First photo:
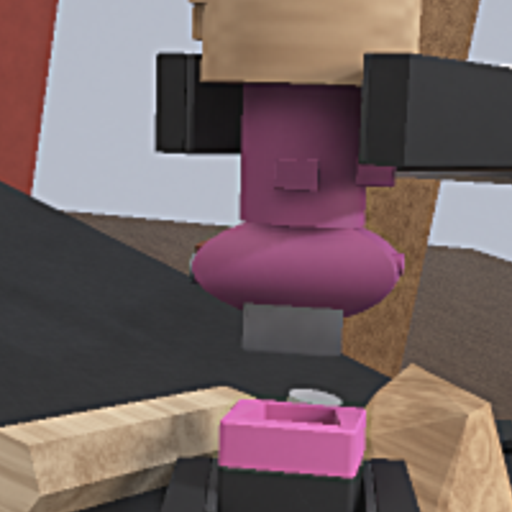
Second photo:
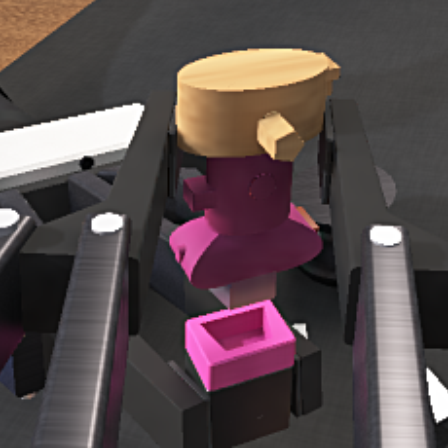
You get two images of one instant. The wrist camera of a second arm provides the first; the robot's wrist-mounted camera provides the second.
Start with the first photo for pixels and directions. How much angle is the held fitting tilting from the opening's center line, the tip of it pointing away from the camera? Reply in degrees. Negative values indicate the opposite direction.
0
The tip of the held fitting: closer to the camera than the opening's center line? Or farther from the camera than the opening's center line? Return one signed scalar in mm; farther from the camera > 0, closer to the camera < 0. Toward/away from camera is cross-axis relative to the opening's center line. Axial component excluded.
0.1
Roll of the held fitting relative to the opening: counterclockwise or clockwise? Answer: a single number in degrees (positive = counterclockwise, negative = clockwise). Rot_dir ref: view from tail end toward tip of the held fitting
0
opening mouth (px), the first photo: (295, 413)
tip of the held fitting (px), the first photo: (296, 349)
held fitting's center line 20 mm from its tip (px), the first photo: (302, 209)
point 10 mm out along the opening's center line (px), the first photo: (297, 346)
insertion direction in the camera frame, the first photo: [-0.04, 0.98, 0.18]
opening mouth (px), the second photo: (240, 329)
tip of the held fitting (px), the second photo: (243, 291)
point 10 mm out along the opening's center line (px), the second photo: (242, 289)
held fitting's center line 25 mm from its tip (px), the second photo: (249, 186)
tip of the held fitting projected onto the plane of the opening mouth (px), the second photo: (241, 329)
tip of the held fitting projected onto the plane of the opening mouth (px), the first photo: (293, 413)
